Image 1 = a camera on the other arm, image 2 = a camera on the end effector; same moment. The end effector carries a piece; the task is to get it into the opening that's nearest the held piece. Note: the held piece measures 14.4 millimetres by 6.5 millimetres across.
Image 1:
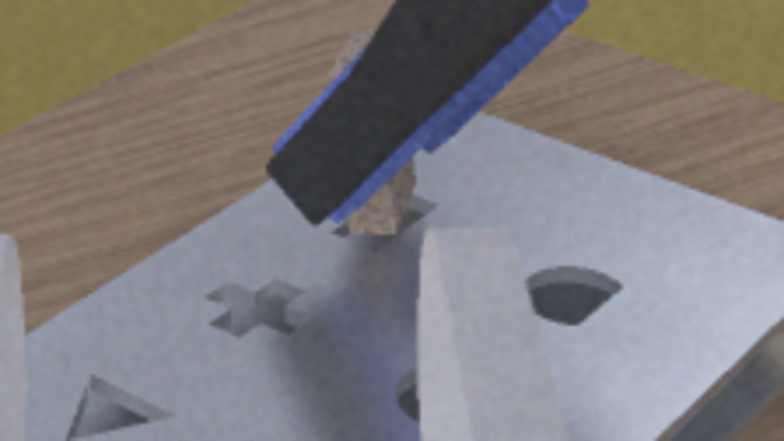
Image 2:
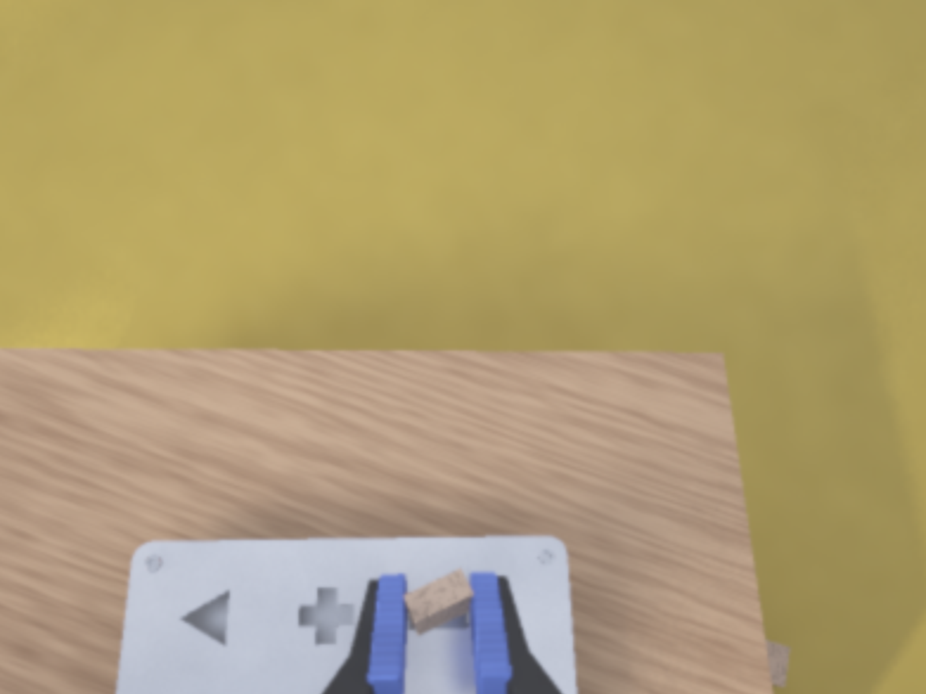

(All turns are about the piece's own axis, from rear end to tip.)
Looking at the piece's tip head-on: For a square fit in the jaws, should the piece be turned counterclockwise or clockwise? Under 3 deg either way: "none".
Counterclockwise
